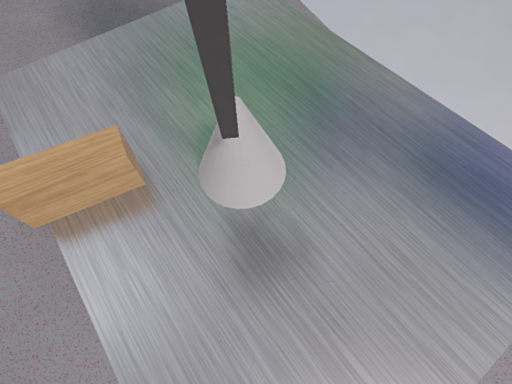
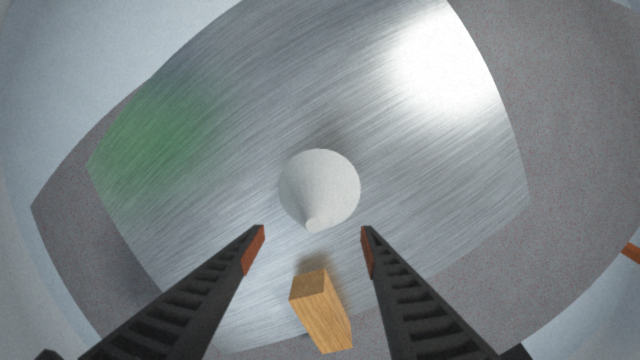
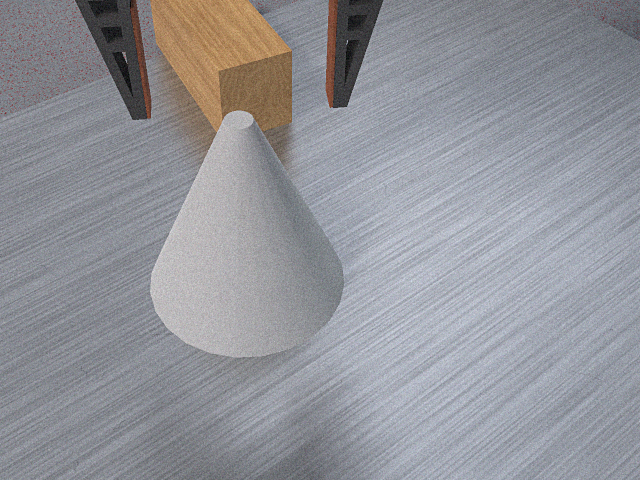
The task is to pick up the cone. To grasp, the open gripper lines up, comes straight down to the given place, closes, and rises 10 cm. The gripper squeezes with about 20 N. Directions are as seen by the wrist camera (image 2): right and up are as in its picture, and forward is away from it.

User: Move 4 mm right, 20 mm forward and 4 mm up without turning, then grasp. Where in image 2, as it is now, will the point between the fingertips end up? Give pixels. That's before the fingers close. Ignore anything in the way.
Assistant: (318, 221)

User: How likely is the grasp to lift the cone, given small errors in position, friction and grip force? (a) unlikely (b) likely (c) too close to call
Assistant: b

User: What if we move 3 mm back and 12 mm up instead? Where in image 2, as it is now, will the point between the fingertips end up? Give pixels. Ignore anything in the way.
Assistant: (311, 214)

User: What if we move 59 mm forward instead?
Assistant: (314, 218)

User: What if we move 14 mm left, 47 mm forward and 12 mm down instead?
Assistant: (296, 235)

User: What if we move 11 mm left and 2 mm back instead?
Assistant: (293, 233)

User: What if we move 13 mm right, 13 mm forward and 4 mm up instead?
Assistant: (331, 223)

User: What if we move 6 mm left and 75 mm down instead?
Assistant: (303, 332)

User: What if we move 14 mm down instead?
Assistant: (312, 254)
